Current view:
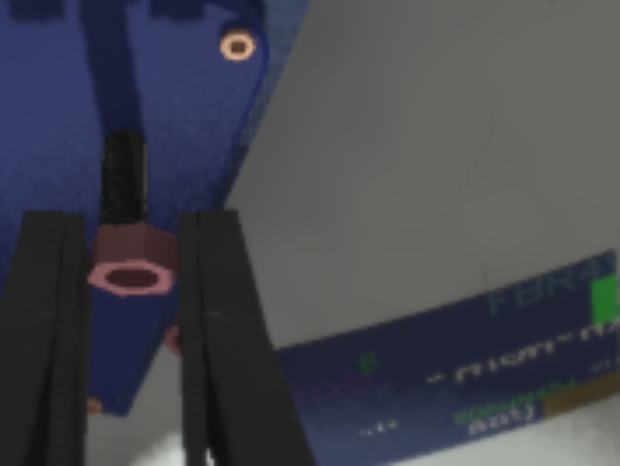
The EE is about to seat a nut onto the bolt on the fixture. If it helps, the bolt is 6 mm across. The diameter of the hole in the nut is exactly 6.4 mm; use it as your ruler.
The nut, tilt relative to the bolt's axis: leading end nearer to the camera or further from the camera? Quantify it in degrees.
nearer, 20.1°

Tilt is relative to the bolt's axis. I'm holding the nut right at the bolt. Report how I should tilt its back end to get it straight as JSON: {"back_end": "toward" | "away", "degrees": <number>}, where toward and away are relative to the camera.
{"back_end": "toward", "degrees": 20.1}

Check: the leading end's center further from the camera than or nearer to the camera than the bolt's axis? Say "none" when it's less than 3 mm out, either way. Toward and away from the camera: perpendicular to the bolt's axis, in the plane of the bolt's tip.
none

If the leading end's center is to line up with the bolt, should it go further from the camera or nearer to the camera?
further

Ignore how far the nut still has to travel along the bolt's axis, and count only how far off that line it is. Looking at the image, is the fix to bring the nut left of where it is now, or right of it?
The fix is to bring it left.

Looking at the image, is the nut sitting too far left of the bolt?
No
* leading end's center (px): (133, 240)
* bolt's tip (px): (122, 234)
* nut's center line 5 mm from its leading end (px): (132, 277)
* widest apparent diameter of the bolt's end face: 48 px
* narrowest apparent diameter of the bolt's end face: 33 px
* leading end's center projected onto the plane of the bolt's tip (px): (134, 227)
